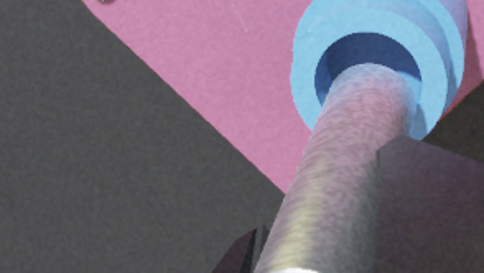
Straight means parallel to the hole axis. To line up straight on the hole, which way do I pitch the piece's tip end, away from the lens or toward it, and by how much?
Away from the lens, 6°

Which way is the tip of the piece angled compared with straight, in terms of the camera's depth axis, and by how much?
Toward the camera, 6°

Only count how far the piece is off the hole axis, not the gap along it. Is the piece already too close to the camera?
No

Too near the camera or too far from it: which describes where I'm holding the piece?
Too far from it.

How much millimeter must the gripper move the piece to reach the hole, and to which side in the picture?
1.4 mm to the left
